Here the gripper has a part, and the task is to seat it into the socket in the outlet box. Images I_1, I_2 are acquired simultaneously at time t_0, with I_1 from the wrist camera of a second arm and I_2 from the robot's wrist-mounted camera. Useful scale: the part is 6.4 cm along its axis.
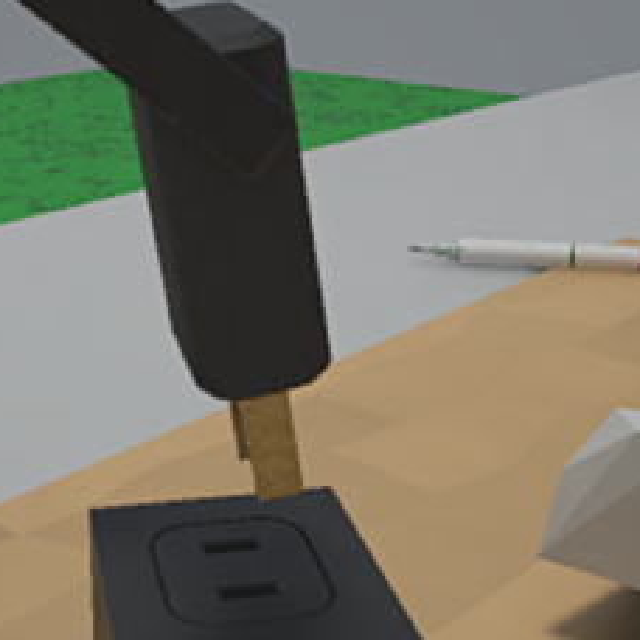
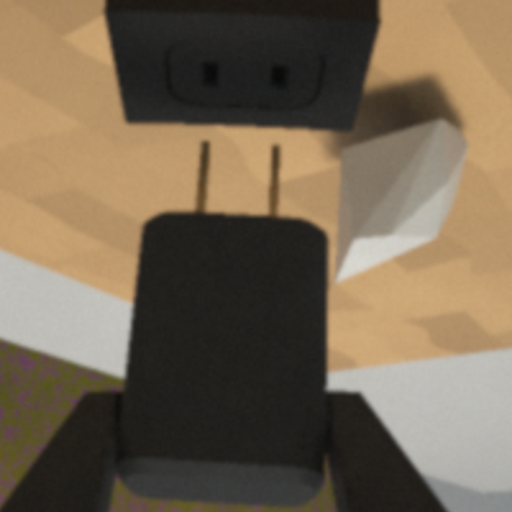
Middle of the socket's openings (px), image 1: (239, 568)
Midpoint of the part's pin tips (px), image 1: (270, 475)
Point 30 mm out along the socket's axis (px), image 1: (237, 367)
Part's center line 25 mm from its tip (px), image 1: (241, 308)
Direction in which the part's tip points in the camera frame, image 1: [0.16, 0.94, 0.29]
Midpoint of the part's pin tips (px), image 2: (240, 151)
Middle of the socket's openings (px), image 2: (244, 75)
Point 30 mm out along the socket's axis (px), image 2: (238, 222)
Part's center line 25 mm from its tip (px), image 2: (233, 269)
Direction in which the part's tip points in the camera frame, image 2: [0.06, -0.92, 0.39]
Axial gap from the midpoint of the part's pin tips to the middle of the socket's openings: 0.0138 m
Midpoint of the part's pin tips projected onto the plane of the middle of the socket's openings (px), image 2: (243, 88)
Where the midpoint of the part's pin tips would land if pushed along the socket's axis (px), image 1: (270, 565)

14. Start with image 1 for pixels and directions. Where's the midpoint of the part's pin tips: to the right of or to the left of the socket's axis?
Right

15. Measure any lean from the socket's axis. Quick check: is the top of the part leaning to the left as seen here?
Yes.

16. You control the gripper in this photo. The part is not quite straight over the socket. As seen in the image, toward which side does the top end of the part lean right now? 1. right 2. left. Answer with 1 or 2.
2

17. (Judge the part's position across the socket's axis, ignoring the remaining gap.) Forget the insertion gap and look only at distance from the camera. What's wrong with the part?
Too far from the camera.

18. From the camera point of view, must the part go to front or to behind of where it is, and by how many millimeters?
To front, 0.8 mm

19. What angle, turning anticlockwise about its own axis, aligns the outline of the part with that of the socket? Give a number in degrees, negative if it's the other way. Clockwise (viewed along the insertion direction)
0.0

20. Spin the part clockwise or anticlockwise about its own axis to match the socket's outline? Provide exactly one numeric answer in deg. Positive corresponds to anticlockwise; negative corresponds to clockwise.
0.0

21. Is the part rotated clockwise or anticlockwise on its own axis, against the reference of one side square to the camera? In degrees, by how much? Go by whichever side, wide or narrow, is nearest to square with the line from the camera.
8.1 degrees anticlockwise

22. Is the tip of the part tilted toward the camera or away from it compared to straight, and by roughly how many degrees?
Away from the camera, 2.9°
